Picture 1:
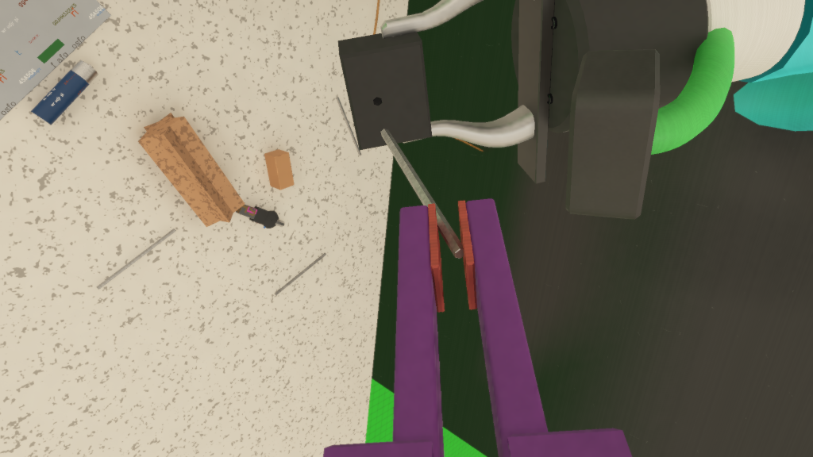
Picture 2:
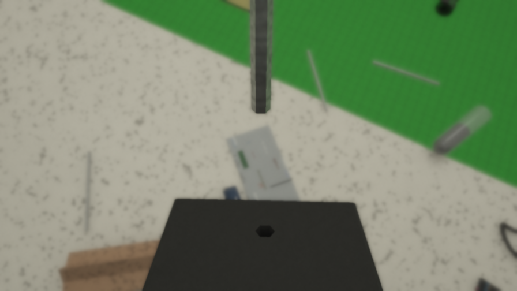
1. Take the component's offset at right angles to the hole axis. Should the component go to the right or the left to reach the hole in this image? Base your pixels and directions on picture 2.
The right
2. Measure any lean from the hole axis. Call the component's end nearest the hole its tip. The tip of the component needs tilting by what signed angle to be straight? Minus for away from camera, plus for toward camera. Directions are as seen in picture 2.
+8.9°
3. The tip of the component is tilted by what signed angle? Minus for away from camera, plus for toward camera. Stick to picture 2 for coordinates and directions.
-8.9°
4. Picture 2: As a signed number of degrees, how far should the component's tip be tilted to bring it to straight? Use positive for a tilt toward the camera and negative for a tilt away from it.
+8.9°
